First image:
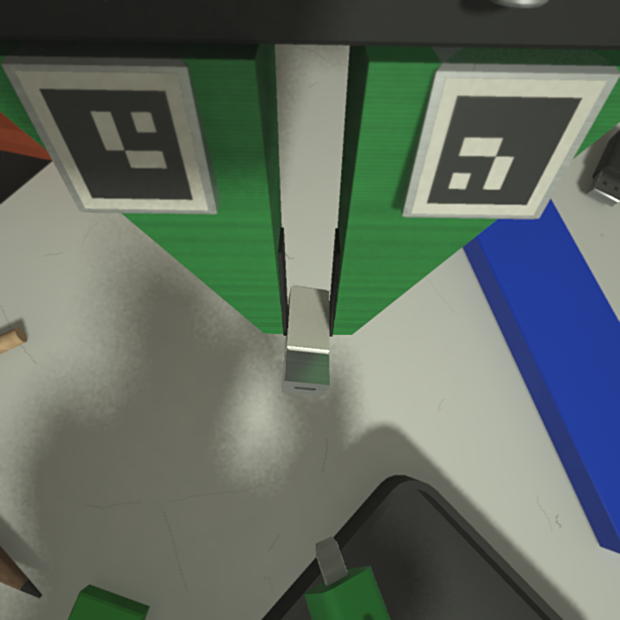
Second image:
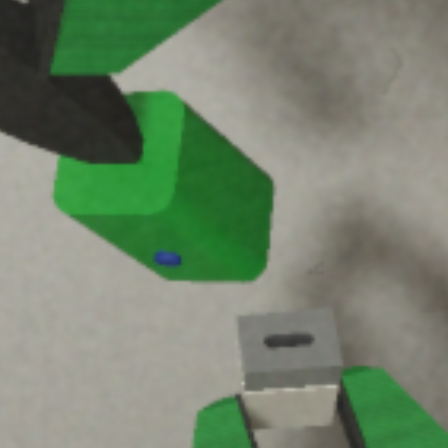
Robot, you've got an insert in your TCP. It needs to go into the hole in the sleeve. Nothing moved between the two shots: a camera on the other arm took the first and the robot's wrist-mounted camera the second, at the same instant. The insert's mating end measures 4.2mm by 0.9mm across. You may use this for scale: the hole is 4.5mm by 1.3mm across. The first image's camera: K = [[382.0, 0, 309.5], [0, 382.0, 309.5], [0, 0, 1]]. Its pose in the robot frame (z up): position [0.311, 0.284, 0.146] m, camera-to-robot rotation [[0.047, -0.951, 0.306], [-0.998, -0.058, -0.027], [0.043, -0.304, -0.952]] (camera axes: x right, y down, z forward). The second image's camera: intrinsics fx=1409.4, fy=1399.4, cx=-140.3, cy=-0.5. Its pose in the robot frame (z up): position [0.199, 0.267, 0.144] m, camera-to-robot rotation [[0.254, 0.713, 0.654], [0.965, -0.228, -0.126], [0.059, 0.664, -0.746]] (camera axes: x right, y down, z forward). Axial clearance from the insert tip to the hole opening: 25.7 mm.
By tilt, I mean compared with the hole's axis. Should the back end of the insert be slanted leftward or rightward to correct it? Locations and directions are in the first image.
It should be slanted leftward.

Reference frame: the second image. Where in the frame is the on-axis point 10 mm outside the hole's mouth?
[291, 307]

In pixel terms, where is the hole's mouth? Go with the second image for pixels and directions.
[288, 340]

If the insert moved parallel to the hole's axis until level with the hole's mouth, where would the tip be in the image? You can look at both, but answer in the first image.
[324, 390]

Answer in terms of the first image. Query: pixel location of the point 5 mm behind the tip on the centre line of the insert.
[335, 574]

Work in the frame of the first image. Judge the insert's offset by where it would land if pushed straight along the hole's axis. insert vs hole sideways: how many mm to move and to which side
3.9 mm, left

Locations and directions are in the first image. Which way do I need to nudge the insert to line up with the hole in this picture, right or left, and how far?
Left, 3.9 mm

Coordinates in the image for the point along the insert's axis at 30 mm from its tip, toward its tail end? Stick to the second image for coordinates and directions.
[54, 105]

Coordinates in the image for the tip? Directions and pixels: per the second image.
[243, 248]

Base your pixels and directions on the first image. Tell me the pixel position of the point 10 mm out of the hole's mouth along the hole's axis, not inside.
[303, 439]

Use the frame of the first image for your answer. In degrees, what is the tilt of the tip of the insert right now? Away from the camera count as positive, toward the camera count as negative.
-6.2°

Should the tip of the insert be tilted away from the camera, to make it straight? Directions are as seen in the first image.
Yes

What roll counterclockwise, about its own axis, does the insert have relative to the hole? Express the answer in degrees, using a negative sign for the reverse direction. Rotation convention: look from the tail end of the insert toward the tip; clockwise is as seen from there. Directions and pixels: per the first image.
-14.6

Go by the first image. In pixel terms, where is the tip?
[323, 540]

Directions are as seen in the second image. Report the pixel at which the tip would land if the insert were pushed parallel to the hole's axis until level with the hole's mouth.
[244, 340]

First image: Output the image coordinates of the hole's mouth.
[304, 388]
